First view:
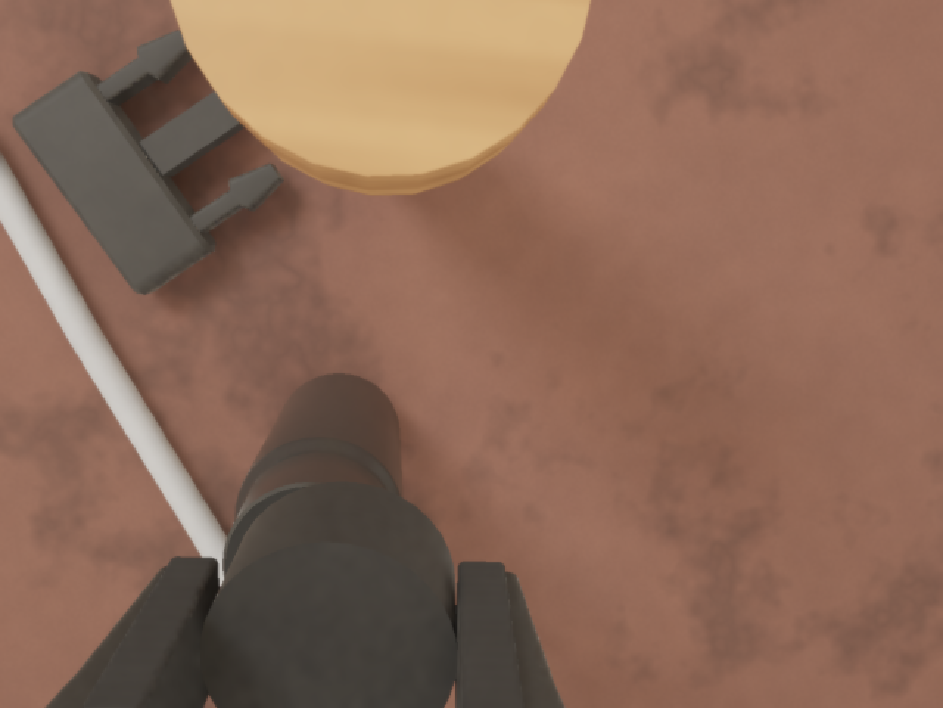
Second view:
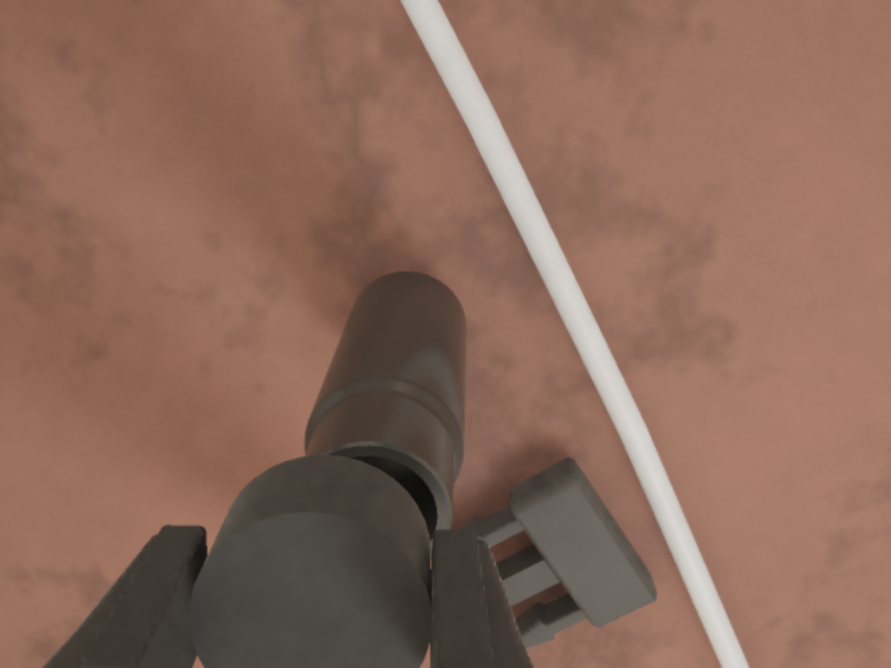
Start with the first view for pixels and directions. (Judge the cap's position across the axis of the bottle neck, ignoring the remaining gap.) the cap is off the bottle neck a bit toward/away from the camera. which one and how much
toward, 1.6 mm
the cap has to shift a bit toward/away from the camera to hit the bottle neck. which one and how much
away, 1.6 mm
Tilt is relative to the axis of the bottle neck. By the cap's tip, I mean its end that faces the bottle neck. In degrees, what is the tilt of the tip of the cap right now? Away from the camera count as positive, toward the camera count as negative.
-7°
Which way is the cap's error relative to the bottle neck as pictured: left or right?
Right
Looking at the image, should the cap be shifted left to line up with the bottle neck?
Yes
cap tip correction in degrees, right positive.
-2
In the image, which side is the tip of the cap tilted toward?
Right
